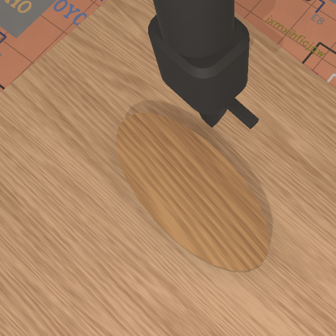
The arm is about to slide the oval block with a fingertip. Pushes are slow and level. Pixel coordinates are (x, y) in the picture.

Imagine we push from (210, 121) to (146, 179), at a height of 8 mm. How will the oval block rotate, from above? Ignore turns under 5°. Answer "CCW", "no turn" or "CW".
CCW
